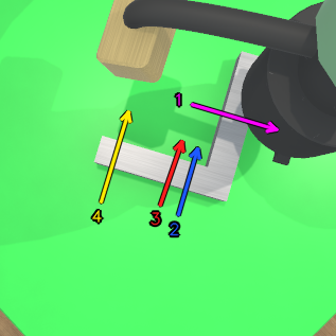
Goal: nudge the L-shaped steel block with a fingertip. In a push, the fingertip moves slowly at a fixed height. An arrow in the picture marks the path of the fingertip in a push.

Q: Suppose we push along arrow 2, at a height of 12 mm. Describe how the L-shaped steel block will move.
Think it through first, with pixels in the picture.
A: The push goes from (178, 214) to (197, 148).
In the picture, it goes mostly up.
The center of mass is at (197, 143).
The push's line passes through the center of mass.
Pushing up, through the center of mass, slides it with almost no turn.
Answer: It slides along with almost no turn.
